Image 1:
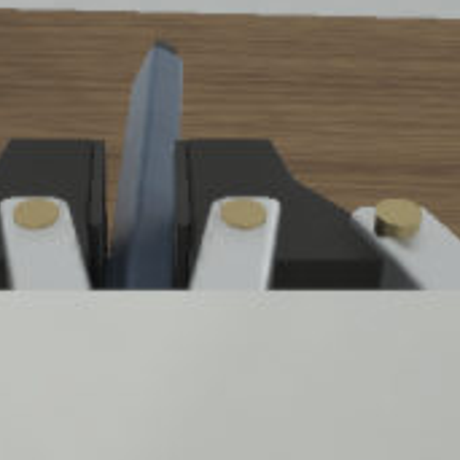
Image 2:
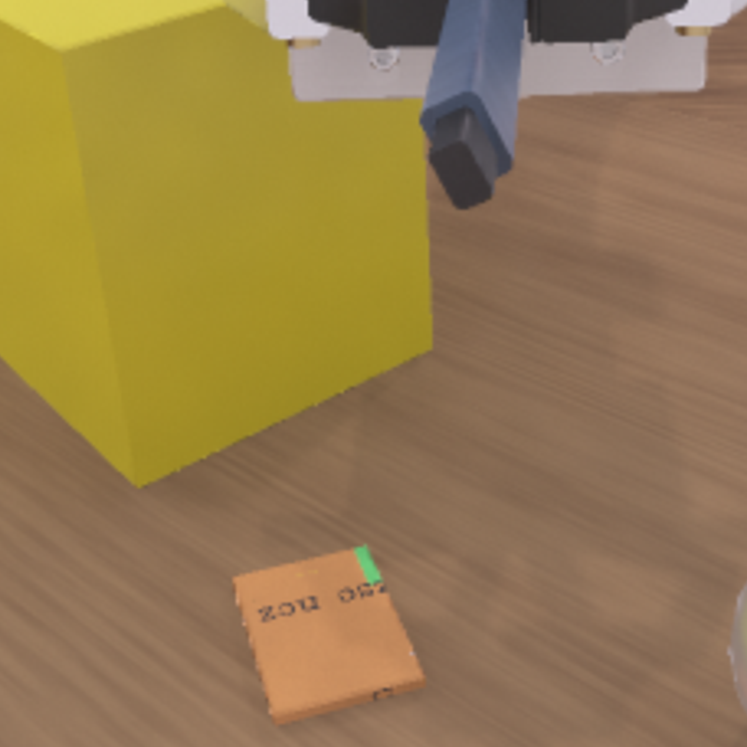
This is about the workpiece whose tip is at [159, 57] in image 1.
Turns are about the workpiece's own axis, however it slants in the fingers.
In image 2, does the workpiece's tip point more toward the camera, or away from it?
toward

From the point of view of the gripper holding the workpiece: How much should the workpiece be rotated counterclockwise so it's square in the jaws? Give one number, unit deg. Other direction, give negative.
+26
